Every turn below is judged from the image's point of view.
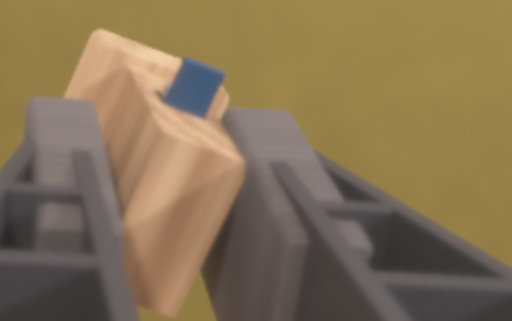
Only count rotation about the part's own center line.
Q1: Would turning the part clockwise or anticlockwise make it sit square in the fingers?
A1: Anticlockwise
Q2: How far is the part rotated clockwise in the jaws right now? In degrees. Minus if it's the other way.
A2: 18
